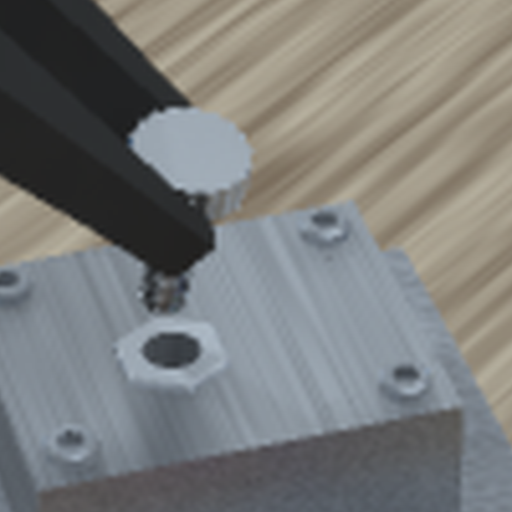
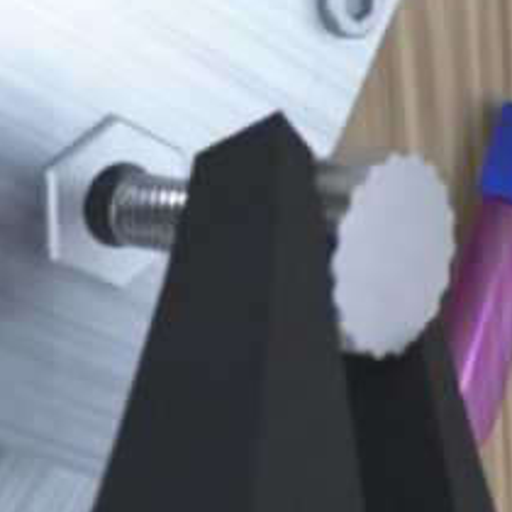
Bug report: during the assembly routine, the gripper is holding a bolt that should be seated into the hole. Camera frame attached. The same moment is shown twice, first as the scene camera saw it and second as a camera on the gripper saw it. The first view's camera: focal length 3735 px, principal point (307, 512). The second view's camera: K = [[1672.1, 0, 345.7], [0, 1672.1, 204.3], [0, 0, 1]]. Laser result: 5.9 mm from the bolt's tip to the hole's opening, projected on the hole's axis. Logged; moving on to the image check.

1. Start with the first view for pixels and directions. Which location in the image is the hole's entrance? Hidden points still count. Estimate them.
(171, 349)

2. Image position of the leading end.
(162, 299)

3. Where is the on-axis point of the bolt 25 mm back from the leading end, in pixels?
(191, 150)

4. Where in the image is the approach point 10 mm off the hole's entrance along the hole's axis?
(169, 284)

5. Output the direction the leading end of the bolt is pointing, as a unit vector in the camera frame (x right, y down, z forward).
[-0.17, 0.64, 0.75]

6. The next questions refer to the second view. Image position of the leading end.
(135, 209)

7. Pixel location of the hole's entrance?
(121, 204)

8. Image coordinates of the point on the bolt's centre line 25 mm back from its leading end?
(395, 254)

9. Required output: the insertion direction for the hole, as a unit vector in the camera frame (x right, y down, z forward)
[-0.63, -0.17, 0.75]

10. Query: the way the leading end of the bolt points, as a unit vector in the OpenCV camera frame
[-0.79, -0.12, 0.60]

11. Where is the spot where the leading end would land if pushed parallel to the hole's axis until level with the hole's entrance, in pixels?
(95, 196)

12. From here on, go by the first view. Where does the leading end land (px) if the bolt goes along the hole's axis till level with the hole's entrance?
(163, 338)

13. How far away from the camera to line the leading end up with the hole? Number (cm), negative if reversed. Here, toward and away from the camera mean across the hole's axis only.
-0.24

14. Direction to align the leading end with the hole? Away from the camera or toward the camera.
Toward

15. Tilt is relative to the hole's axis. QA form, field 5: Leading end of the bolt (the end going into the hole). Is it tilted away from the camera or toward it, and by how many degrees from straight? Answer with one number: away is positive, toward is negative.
9°

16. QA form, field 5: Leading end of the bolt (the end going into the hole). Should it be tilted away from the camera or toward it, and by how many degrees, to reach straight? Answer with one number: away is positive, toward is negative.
-9°
